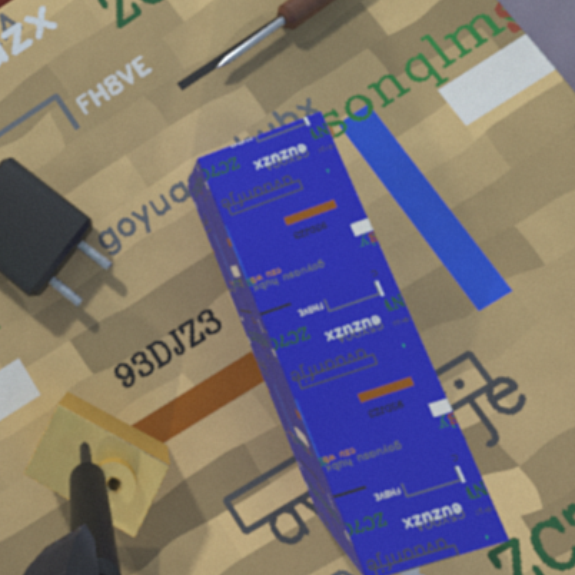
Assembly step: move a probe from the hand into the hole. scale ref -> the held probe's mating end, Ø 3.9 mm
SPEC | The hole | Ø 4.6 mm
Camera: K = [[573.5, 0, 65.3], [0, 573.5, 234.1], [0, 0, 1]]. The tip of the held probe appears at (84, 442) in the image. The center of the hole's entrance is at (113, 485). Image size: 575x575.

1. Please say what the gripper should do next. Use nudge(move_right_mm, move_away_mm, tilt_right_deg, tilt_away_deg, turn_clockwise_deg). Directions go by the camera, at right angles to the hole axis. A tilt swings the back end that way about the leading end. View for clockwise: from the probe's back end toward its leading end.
nudge(13.8, 12.3, -9, -3, 0)
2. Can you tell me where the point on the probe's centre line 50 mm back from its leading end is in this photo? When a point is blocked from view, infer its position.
(90, 510)
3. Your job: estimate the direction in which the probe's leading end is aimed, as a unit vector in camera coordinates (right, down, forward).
[0.00, 0.00, 1.00]
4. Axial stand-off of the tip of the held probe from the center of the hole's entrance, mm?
5 mm
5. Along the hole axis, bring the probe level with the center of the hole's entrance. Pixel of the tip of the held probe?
(85, 438)
